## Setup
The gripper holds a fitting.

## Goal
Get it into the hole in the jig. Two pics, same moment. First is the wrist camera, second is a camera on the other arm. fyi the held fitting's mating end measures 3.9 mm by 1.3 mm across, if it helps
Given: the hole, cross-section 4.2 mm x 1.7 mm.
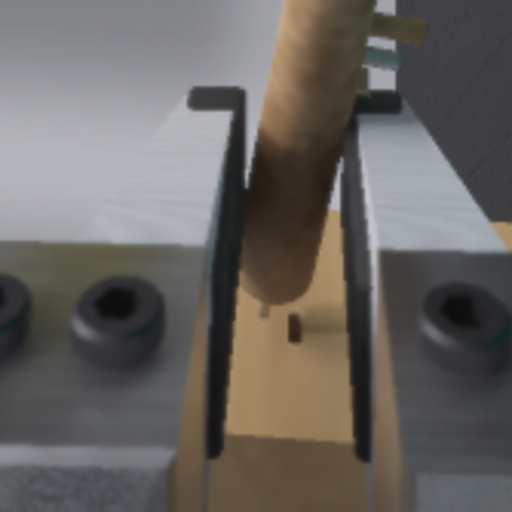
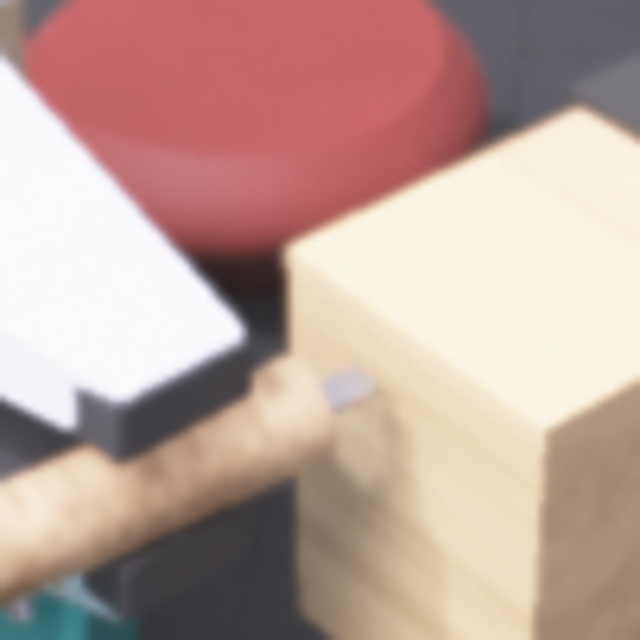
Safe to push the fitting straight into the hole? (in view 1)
Not yet. Swing the fitting's back end 6.6° left and 9.9° away from the camera, pivoting on its leading end. Move the fitting 3.7 mm right. Then push it straight in.
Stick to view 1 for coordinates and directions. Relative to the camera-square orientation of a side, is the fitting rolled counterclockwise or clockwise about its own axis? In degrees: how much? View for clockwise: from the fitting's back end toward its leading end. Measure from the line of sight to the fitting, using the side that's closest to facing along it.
counterclockwise, 8.0°
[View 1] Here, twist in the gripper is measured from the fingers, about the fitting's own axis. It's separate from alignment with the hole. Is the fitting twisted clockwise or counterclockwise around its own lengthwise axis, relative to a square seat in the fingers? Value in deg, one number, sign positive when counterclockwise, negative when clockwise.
-1.2
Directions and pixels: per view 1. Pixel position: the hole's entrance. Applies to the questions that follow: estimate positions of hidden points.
[295, 328]
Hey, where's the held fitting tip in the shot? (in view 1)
[264, 303]
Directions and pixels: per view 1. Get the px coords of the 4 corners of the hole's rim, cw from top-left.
[288, 312], [302, 313], [302, 344], [287, 343]
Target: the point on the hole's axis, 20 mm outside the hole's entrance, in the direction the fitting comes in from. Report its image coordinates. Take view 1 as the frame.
[307, 160]
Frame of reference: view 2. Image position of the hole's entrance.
[387, 399]
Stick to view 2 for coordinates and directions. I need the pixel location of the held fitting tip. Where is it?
[367, 380]
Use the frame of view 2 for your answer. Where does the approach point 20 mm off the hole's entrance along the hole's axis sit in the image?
[204, 496]
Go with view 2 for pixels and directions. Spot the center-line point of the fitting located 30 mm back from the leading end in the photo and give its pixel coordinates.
[52, 523]
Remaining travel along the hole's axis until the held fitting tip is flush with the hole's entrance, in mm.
2.5 mm
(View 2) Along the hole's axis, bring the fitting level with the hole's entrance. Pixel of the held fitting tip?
[389, 368]
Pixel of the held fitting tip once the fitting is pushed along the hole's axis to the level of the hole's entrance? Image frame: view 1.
[262, 323]
